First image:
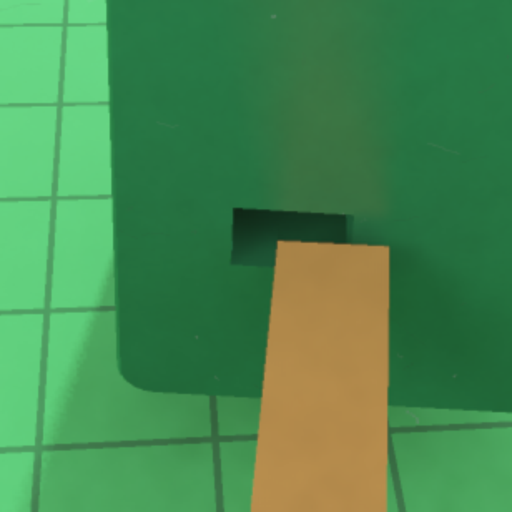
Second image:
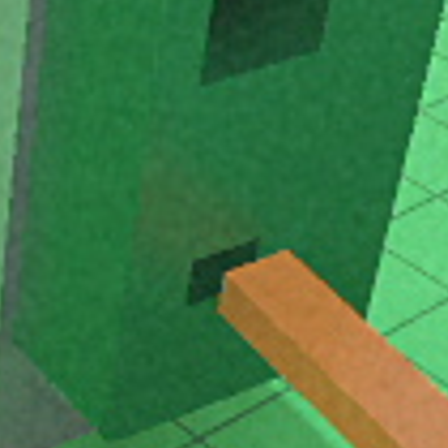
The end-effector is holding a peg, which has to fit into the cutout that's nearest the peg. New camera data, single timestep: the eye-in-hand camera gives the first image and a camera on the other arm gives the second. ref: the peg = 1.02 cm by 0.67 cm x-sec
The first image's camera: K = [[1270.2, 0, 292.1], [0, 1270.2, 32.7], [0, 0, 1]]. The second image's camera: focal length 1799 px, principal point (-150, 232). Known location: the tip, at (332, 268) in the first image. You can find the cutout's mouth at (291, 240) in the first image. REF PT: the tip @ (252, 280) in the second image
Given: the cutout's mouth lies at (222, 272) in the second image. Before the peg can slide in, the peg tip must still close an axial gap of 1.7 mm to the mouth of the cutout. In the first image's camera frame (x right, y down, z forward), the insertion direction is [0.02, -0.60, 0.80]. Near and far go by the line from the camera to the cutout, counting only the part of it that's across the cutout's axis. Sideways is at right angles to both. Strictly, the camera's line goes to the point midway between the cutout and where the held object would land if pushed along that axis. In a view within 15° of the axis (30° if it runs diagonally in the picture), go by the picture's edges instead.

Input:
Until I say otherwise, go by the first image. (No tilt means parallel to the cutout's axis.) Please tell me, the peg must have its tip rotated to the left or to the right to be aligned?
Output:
To the left.
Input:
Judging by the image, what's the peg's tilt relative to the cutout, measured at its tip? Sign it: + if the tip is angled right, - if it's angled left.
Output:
2.6°
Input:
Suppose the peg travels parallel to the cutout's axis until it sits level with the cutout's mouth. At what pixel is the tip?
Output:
(332, 254)
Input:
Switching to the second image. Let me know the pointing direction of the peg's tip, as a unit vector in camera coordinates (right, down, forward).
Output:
[-0.45, -0.56, 0.69]
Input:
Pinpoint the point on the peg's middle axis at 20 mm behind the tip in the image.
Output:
(349, 374)
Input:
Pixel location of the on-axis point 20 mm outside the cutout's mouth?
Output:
(324, 360)
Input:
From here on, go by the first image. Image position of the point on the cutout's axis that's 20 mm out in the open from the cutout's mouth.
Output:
(285, 420)
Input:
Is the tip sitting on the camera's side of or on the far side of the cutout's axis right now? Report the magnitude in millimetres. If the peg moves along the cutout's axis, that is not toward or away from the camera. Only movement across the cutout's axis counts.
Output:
1.8 mm to the far side
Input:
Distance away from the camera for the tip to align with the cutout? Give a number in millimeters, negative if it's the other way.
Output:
-1.8
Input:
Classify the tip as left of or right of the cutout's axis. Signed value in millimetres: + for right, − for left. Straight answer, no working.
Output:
3.9
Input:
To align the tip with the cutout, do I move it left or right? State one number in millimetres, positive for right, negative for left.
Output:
-3.9
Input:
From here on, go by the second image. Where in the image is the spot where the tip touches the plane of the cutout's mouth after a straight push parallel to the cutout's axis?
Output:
(244, 273)
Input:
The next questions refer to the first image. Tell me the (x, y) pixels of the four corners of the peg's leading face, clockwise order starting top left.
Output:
(278, 241), (389, 246), (385, 294), (278, 288)
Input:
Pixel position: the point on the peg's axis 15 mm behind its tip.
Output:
(325, 404)
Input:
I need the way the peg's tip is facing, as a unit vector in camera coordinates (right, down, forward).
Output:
[0.07, -0.62, 0.78]
